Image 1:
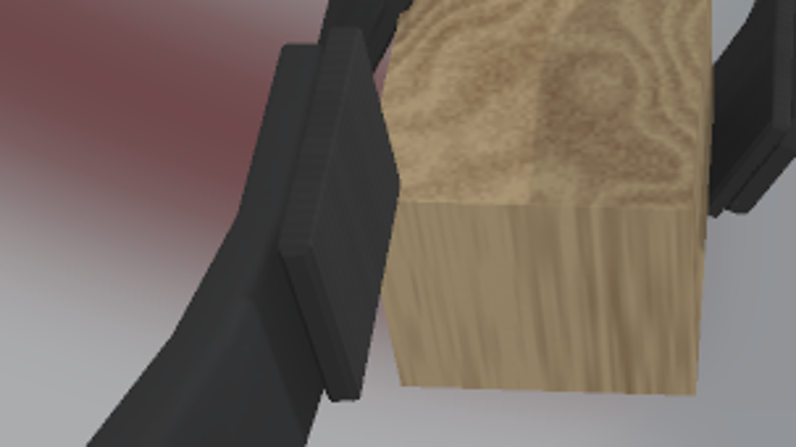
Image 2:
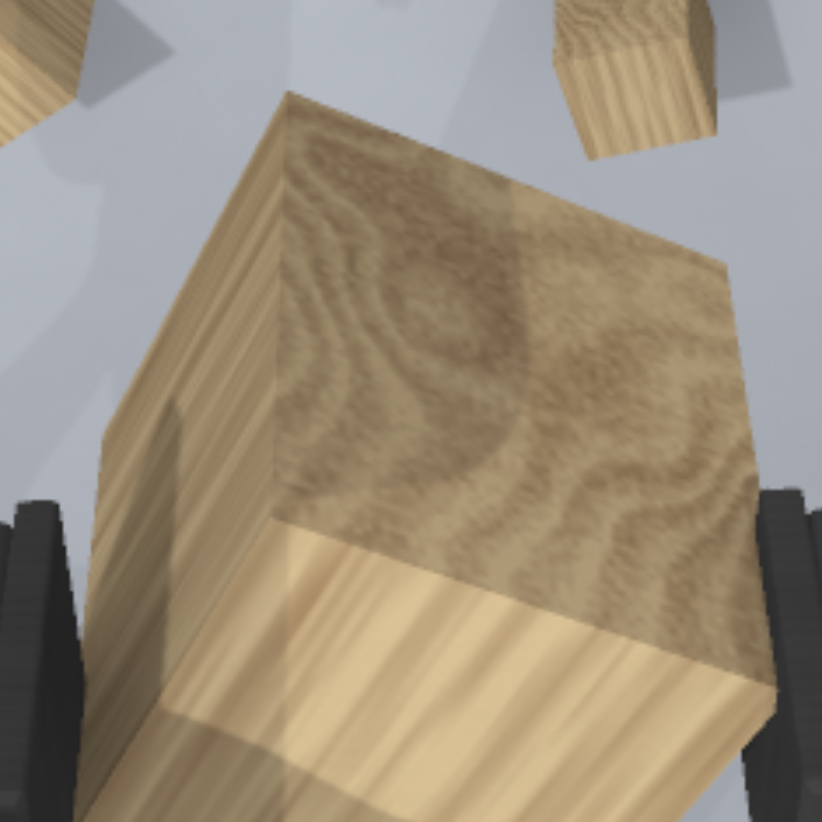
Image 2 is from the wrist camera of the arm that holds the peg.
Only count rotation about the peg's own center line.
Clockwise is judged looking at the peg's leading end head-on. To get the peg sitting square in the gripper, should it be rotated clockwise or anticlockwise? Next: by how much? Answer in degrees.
clockwise, 27°
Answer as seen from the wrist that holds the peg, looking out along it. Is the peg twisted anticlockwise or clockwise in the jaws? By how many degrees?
clockwise, 27°
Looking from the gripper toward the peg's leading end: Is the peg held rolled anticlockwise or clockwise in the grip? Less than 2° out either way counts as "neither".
clockwise
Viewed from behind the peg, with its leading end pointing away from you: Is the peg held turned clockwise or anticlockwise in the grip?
clockwise
